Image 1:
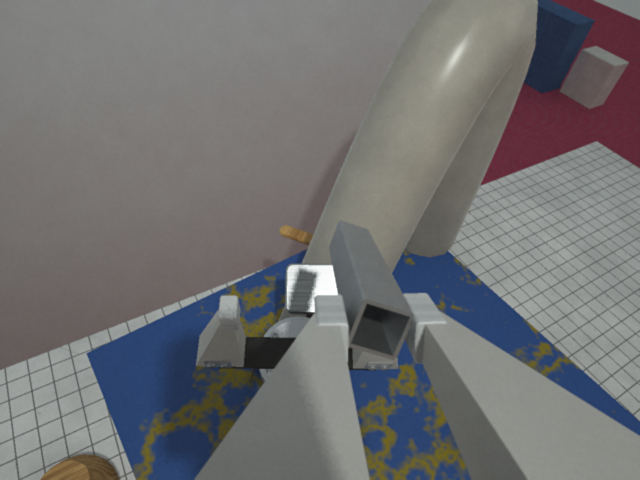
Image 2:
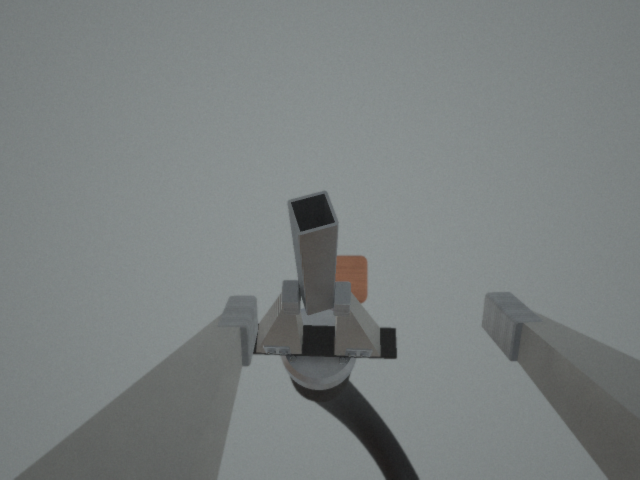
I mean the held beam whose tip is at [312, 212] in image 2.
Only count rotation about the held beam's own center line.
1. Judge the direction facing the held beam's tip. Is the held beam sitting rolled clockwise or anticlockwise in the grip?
anticlockwise
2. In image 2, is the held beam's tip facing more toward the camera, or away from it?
toward
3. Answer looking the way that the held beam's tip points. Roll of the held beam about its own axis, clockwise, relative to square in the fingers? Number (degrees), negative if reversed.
19
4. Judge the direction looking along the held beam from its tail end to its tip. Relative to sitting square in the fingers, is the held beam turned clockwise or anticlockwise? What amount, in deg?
19° clockwise
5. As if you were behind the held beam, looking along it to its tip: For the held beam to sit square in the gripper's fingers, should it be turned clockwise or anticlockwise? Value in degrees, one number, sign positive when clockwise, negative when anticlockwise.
-19
